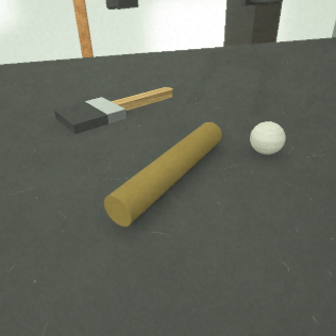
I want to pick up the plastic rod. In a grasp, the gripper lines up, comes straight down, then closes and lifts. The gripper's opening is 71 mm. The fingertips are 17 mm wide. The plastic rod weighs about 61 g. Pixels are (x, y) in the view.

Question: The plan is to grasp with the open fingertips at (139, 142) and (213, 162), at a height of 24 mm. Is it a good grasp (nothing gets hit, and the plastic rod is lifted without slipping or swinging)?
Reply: No
